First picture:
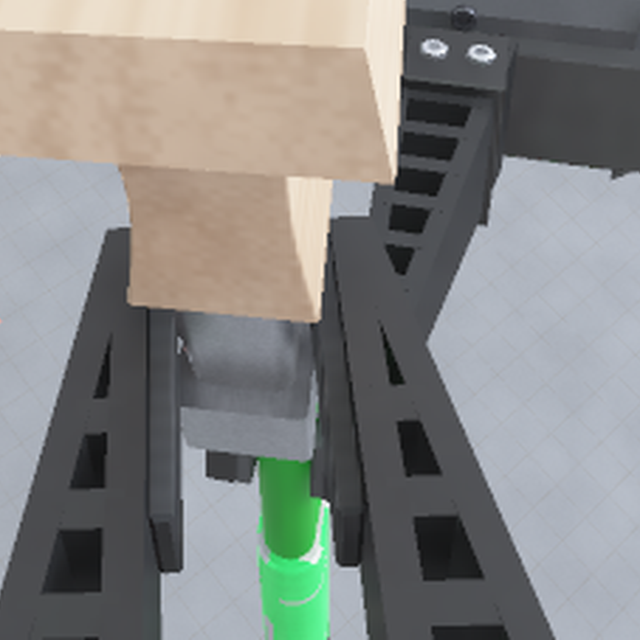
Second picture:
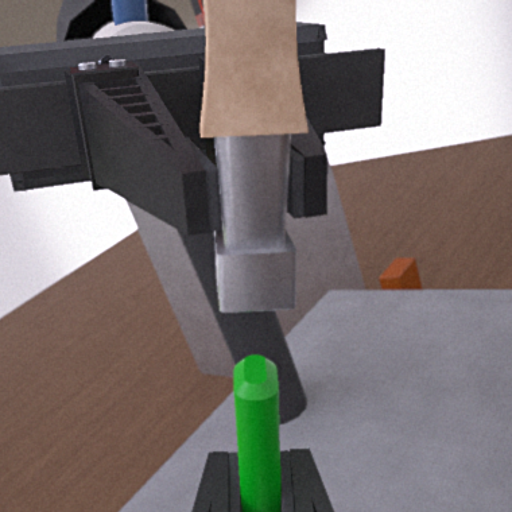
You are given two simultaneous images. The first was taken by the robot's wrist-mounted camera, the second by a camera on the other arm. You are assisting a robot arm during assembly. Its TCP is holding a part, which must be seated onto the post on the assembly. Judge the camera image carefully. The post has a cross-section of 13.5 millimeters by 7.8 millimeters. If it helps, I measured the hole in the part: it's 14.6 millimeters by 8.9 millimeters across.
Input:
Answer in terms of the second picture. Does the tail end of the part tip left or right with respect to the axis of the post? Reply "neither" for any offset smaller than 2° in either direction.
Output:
neither
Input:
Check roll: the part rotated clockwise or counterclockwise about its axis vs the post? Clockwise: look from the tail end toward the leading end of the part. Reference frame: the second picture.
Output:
counterclockwise
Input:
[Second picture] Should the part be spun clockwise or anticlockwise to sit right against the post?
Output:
clockwise
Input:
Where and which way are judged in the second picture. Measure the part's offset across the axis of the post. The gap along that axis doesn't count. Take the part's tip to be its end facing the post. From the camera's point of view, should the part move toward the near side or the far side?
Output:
Toward the near side.
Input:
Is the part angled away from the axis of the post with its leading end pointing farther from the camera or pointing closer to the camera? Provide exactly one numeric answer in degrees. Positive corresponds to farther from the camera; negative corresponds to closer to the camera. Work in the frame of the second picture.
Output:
-4
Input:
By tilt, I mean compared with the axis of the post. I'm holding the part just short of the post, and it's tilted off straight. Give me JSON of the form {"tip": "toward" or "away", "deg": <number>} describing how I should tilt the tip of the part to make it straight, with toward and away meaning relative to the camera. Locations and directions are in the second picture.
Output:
{"tip": "away", "deg": 4}
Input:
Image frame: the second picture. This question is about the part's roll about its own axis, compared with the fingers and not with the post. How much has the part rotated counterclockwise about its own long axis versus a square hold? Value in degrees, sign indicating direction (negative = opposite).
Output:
-11
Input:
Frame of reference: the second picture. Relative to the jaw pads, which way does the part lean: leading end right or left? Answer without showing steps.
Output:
left
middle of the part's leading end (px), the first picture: (258, 368)
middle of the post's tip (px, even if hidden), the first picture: (284, 311)
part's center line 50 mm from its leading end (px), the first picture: (211, 89)
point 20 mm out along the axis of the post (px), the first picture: (280, 212)
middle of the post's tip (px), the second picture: (255, 369)
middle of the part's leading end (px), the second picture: (253, 292)
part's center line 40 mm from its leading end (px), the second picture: (248, 59)
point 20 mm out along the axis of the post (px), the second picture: (250, 263)
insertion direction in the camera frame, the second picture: [0.07, 0.88, 0.47]
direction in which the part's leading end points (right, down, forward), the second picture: [0.04, 0.92, 0.40]
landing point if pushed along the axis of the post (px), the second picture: (255, 333)
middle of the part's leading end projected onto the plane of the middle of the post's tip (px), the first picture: (261, 408)
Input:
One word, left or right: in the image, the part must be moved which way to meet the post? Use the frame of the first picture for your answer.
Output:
right
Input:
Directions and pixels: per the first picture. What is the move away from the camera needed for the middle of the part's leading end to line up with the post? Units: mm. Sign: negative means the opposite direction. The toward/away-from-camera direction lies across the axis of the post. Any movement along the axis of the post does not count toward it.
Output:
+12.3
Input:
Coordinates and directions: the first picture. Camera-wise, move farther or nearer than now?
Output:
Farther
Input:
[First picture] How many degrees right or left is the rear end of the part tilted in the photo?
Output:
2° left.
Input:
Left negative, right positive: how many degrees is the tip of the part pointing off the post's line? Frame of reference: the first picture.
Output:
2°
